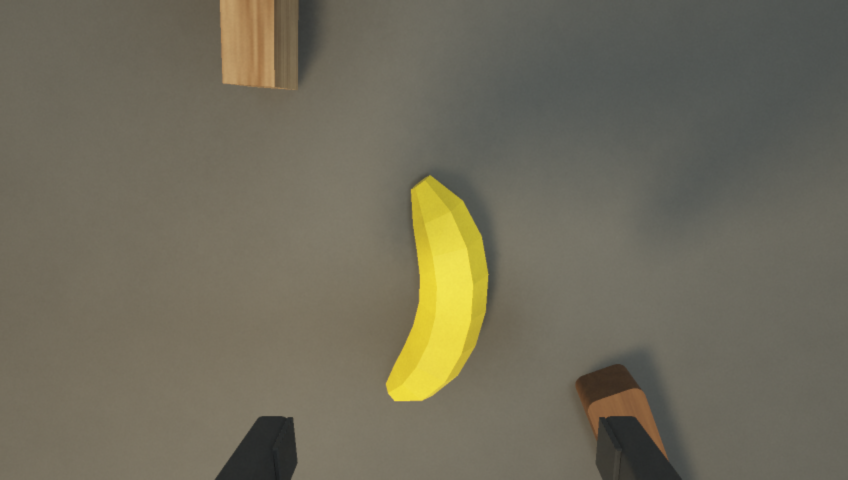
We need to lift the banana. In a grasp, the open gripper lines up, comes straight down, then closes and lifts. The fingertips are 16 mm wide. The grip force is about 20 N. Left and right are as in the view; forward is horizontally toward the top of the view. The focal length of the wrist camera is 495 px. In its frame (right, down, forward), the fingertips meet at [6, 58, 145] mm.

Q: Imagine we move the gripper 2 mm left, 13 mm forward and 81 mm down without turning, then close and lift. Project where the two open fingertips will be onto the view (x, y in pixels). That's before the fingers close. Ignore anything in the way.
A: [340, 297] and [538, 295]

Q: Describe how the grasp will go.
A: It's held firmly, and lifts cleanly.
